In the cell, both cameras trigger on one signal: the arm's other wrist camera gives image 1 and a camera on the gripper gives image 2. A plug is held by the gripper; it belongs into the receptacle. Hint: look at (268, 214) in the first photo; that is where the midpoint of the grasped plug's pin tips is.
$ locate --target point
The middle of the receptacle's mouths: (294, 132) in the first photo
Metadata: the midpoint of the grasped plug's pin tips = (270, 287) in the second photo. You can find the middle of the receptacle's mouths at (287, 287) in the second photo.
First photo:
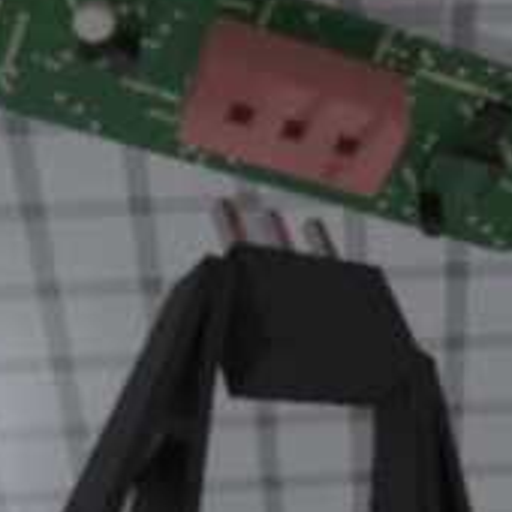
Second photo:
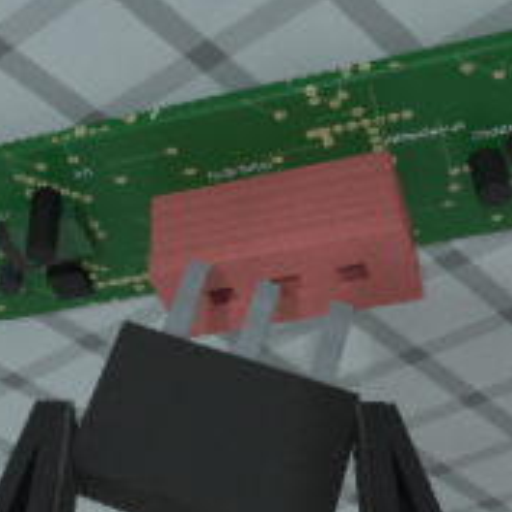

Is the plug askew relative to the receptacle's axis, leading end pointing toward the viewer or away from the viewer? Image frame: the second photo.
Toward

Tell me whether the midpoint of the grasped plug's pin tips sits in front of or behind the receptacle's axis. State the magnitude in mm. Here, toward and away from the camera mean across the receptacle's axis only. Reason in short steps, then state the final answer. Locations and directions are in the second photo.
The second photo: leading end at (270, 287), receptacle at (287, 287)
The first photo: leading end at (268, 214), receptacle at (294, 132)
Let g be the gap along the axis, d the offset away from the second photo's camera, and s the offset to the right in the second photo
s ≈ -2.0 mm
In the second photo it looks -0.1 mm out along the axis: 0.83 g + 0.56 d = -0.1
In the first photo it looks 11.3 mm out along the axis: 0.62 g - 0.67 d - 0.39 s = 11.3
Solving: g = 6.4 mm, d = -9.7 mm
Answer: 9.7 mm in front

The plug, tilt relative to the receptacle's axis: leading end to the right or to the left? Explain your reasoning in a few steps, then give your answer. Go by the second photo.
Leading end at (270, 287)
20 mm back along its center line: (210, 460)
If it were straight, that would be at (284, 464)
The difference has a component of 74.0 px to the left
At about 10.26 px/mm, that's 74.0 / 10.26 = 7.2 mm
Its tail end leans asin(7.2 / 20) = 21° that way, so its leading end points to the right
Answer: Right

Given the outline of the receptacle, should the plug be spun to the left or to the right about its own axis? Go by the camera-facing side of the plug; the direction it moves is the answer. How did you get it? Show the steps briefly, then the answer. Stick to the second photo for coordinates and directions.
Across its leading end, its midline runs from (191, 264) to (353, 312)
Matched to the receptacle, that would run from (194, 275) to (351, 301)
So it's rolled about 14° to the right
Answer: Left

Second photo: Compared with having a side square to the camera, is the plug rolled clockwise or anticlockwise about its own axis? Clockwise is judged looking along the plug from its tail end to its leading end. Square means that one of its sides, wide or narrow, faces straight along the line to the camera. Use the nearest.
Anticlockwise
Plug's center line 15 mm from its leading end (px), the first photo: (302, 303)
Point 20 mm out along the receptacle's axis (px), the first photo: (290, 235)
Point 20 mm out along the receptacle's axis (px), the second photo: (302, 447)
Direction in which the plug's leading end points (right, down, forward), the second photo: [0.37, -0.72, 0.59]
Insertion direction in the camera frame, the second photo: [0.02, -0.69, 0.72]
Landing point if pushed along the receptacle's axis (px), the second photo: (266, 239)
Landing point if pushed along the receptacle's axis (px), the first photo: (270, 183)
